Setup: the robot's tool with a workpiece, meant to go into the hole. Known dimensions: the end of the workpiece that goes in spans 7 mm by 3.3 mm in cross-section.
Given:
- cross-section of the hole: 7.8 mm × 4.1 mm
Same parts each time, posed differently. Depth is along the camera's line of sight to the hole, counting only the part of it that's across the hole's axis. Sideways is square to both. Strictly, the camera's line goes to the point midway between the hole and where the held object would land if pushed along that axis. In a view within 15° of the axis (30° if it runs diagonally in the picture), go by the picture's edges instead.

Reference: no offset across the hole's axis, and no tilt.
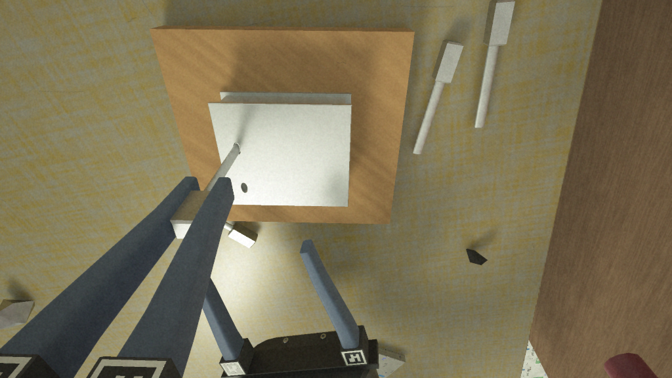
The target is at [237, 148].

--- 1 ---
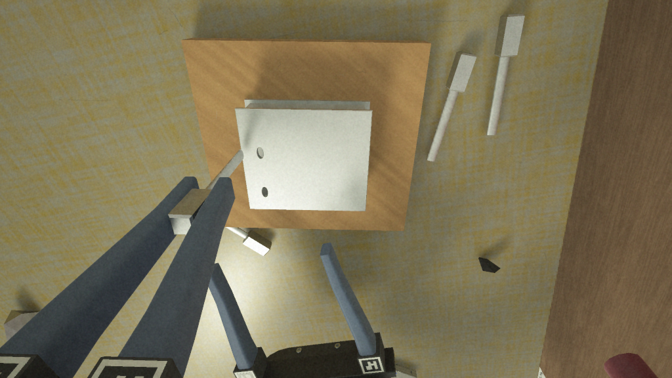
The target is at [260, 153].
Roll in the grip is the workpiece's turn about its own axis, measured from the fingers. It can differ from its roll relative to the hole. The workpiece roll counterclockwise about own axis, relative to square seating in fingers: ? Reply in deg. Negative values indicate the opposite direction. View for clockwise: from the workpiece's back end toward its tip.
0

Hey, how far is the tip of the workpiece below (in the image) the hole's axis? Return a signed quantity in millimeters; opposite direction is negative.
-1

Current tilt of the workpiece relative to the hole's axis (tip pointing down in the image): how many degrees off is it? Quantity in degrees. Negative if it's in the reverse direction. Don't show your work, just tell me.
1

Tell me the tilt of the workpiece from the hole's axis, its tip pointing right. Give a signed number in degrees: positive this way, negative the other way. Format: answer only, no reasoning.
2

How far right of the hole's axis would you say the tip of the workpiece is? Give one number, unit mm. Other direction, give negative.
-10
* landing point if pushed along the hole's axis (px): [243, 151]
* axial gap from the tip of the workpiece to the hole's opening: 5 mm

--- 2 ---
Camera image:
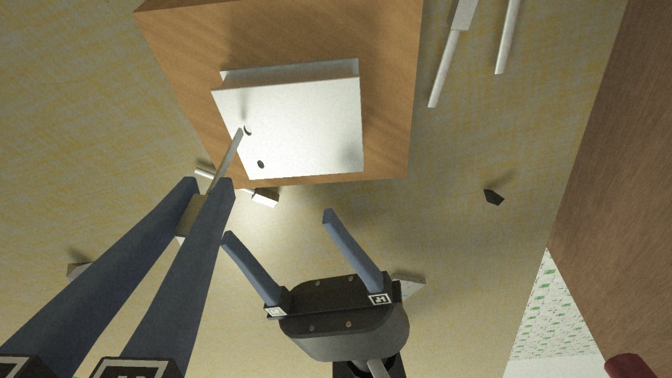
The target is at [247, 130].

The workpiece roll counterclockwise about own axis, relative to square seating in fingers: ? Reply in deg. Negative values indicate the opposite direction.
-5

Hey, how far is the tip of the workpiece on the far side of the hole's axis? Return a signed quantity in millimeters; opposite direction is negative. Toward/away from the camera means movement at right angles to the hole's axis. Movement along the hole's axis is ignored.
-1

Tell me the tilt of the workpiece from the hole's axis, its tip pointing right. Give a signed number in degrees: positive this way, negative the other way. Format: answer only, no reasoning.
5

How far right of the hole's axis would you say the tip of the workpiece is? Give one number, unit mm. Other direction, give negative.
-3
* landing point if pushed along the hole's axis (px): [242, 126]
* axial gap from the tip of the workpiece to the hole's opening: 5 mm

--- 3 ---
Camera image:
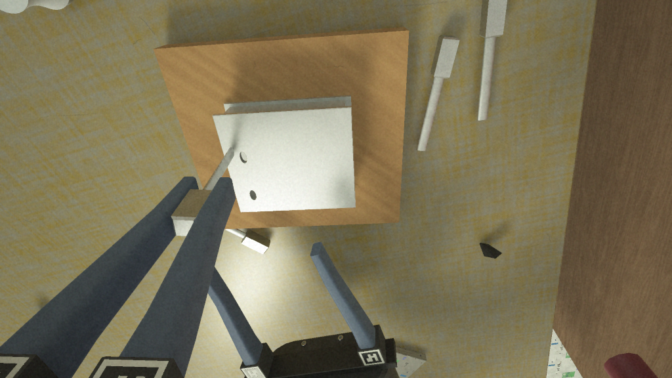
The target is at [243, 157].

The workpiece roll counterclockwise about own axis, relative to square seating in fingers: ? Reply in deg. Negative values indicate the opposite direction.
-4

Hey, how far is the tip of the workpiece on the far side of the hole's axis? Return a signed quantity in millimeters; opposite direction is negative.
0

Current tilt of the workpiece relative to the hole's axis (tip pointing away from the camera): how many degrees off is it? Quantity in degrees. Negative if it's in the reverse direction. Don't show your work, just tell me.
4

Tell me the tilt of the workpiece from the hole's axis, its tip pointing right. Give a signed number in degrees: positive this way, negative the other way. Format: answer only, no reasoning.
-1

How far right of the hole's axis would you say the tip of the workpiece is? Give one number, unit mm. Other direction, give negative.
-7
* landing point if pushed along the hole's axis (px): [232, 150]
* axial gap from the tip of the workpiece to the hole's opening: 2 mm

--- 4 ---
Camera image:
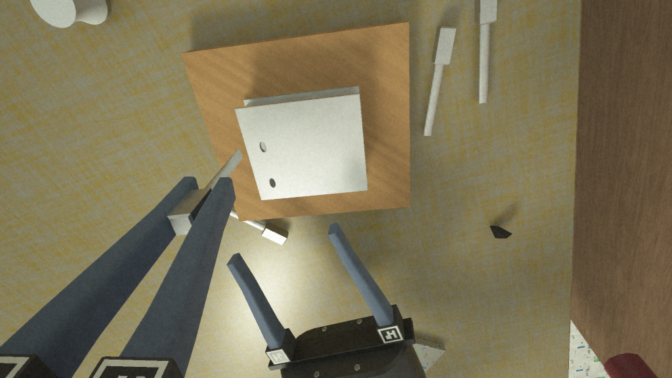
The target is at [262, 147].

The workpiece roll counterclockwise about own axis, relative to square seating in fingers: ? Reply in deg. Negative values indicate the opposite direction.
9

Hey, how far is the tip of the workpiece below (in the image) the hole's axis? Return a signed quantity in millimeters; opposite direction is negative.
-5

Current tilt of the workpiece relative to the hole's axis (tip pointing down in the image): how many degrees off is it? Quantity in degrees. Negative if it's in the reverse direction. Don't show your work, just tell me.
3

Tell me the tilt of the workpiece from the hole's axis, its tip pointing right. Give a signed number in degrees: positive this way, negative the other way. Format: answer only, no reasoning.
0

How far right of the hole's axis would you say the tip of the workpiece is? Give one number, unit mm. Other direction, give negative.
-9
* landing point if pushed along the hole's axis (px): [249, 140]
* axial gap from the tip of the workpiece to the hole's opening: 23 mm

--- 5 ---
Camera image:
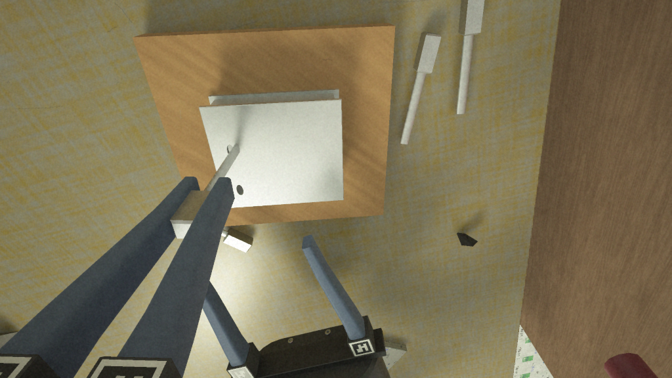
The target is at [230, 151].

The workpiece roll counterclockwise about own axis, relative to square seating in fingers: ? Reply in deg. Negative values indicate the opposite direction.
-1

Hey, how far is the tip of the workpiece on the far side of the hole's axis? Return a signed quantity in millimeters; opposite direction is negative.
-3

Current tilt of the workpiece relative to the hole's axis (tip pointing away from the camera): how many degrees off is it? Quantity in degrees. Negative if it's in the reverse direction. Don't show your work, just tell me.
-3

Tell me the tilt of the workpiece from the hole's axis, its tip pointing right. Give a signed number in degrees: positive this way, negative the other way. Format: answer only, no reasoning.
5

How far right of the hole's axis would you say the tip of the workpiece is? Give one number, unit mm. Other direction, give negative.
3
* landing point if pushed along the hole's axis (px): [237, 148]
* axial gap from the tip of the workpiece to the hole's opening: 1 mm

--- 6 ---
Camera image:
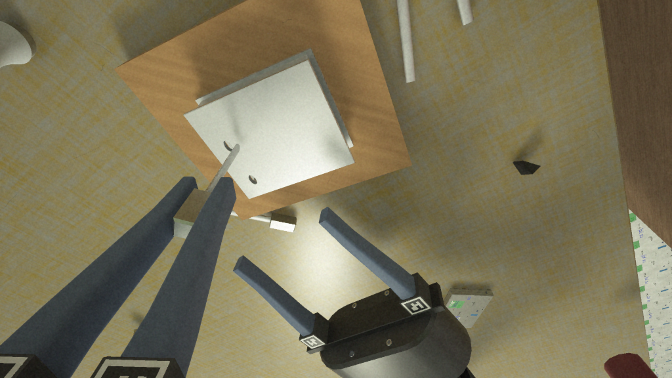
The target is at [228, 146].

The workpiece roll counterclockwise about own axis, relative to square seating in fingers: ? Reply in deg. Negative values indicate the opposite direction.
-18

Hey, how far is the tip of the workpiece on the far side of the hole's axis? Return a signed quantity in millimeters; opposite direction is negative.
-5

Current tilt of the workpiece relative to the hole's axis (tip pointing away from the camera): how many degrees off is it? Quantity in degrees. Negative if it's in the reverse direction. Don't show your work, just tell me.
4

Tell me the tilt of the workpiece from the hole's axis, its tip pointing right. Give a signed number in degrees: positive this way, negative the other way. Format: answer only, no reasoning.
4

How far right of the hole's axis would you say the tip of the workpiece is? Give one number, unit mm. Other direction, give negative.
5
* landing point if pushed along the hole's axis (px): [239, 143]
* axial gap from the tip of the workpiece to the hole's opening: 5 mm

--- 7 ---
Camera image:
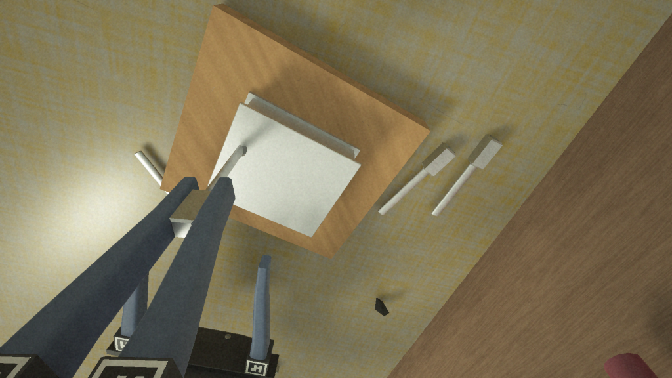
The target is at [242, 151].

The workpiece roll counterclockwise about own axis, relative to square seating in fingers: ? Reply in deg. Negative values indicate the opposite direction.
-4

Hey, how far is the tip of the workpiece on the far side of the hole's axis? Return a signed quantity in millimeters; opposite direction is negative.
-1

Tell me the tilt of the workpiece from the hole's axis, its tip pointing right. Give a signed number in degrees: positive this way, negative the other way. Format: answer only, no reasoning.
2

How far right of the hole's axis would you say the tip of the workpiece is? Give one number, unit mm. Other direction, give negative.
-2
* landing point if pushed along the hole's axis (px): [241, 148]
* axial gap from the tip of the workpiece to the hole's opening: 2 mm
